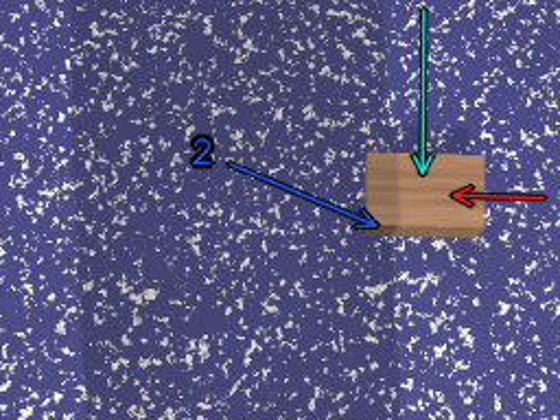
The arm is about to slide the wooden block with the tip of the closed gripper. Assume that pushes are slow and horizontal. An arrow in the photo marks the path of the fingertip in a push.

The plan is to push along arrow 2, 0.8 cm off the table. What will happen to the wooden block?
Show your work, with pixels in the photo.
The push goes from (229, 163) to (375, 225).
In the photo, it goes mostly right.
The center of mass is at (422, 196).
The push's line passes below the center of mass.
Pushing right, below the center of mass, turns it counterclockwise.
Answer: It slides, and turns counterclockwise by about 20° (seen from above).
